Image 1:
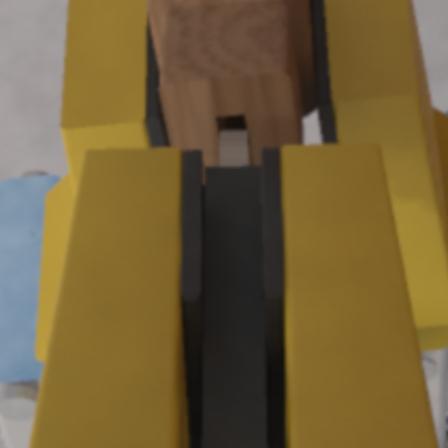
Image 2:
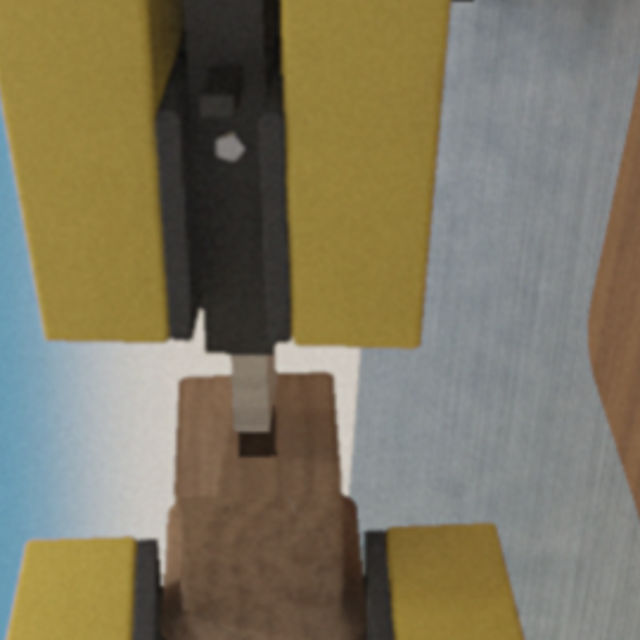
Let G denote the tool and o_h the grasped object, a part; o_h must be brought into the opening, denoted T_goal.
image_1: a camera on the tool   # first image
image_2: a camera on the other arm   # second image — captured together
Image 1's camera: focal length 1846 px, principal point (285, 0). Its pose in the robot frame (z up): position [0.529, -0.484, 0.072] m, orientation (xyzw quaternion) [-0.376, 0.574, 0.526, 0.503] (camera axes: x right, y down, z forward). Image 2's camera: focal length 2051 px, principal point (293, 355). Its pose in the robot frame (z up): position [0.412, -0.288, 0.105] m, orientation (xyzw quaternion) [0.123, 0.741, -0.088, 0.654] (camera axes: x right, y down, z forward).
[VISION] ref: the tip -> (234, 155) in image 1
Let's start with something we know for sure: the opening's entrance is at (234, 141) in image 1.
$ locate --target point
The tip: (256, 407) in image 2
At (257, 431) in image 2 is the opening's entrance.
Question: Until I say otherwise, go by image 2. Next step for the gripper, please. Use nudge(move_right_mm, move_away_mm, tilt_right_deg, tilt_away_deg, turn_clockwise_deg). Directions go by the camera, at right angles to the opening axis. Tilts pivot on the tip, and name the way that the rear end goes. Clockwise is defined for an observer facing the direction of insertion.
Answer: nudge(0.0, -0.1, 0, 0, -6)
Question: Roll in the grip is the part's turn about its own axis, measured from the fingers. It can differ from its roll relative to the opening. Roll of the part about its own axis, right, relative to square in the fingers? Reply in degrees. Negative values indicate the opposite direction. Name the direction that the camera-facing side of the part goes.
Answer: 0
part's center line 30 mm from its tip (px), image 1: (236, 437)
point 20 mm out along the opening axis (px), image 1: (235, 316)
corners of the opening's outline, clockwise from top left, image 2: (238, 407), (275, 405), (276, 456), (238, 458)
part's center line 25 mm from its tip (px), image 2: (241, 70)
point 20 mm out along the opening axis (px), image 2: (245, 171)
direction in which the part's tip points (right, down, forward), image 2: [0.03, 0.85, 0.53]
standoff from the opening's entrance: 1.9 mm
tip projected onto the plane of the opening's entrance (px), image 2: (257, 430)
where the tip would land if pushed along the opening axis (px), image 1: (234, 140)
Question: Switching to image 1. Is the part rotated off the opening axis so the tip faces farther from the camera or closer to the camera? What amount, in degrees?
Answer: 0°
